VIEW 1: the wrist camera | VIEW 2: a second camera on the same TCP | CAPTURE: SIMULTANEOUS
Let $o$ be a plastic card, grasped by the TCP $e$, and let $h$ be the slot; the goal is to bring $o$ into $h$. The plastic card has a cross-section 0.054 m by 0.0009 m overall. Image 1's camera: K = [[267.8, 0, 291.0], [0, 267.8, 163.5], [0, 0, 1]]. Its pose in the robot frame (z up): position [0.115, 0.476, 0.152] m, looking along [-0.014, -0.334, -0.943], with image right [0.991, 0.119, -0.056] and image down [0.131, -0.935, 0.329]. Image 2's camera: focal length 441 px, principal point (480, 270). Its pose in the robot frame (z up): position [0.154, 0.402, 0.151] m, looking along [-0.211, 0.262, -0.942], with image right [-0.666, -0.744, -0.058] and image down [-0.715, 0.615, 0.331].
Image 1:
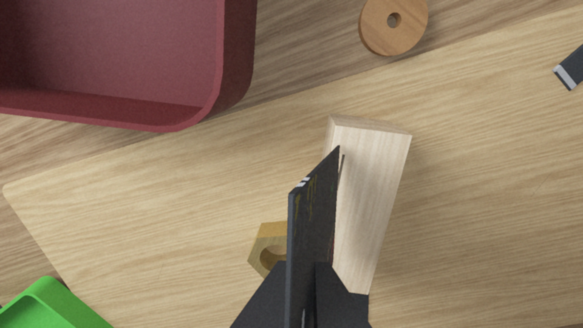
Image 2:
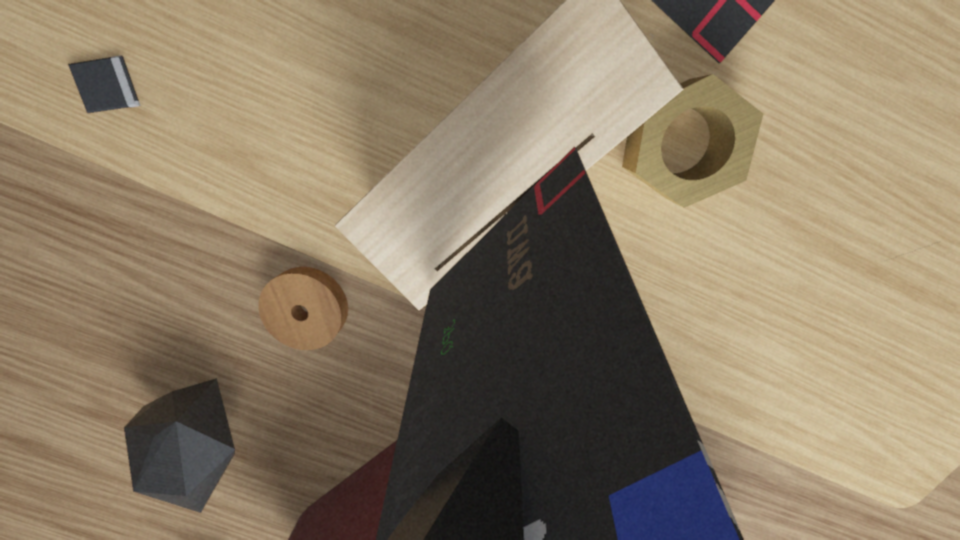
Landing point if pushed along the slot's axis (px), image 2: (495, 220)
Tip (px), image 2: (495, 225)
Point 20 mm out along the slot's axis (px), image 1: (337, 232)
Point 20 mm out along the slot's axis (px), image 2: (510, 224)
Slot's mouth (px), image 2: (509, 206)
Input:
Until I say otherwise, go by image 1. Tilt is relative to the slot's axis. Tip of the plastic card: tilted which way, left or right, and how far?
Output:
8.1° to the right
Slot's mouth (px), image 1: (333, 208)
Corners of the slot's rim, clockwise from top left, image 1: (341, 156), (344, 156), (325, 253), (323, 253)
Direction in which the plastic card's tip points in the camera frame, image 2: [0.04, -0.57, 0.82]
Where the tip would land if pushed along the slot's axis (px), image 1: (334, 198)
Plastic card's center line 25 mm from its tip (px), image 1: (329, 224)
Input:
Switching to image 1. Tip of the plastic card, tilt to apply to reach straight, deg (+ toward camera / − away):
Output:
12.8°
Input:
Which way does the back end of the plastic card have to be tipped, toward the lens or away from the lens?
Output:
Away from the lens
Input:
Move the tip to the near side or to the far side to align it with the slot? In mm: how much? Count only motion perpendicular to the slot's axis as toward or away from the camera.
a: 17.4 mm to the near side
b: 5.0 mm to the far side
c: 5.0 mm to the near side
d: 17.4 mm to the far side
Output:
b
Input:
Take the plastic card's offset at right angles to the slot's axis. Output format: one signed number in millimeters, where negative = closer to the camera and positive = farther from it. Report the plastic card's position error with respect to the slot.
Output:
-5.0
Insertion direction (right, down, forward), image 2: [0.06, -0.33, 0.94]
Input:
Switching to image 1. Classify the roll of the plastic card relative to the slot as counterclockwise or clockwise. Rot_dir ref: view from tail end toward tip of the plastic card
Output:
Counterclockwise
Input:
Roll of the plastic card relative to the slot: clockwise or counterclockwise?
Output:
Counterclockwise
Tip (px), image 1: (335, 204)
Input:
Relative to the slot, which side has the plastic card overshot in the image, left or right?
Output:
Right
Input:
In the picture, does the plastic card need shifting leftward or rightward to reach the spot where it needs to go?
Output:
It needs shifting leftward.
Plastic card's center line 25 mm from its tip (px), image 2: (494, 284)
